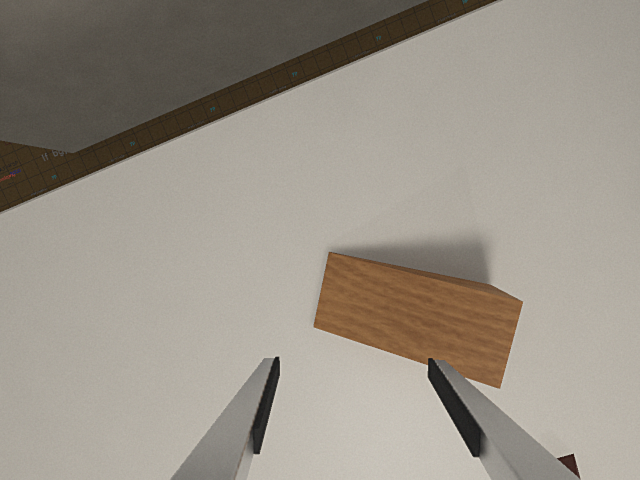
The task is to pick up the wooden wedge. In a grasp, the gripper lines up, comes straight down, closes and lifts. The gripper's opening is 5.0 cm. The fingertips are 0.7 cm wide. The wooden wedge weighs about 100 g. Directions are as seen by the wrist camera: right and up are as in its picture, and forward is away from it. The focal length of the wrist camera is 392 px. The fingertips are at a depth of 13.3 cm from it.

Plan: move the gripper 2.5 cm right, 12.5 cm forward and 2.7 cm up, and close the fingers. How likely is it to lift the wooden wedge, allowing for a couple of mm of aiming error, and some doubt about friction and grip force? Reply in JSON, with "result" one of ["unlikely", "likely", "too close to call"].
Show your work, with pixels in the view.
Open fingertips: (337, 263) and (414, 264)
Their height above the table: 2.6 cm
Way in: clear.
Between the pads: nothing. They close 0.9 cm short of it.
Answer: {"result": "unlikely"}

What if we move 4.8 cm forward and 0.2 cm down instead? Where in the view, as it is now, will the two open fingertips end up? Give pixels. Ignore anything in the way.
(290, 337) and (398, 338)

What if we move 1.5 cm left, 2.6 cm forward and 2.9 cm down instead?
(249, 416) and (372, 418)

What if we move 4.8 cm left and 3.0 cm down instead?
(139, 455) and (286, 457)
